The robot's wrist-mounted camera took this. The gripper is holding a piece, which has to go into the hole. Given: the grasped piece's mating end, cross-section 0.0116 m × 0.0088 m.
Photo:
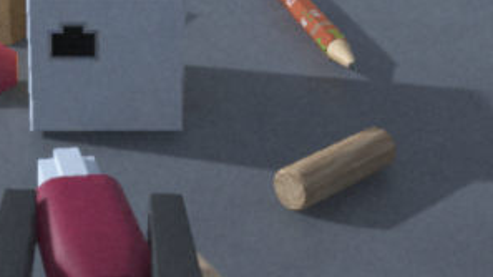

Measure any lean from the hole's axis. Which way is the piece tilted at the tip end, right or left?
Left
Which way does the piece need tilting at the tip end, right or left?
Right
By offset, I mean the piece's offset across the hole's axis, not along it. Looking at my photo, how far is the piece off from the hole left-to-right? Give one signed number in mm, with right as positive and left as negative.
+0.7 mm
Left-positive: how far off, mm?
-0.7 mm
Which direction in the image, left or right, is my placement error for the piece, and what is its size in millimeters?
Right, 0.7 mm
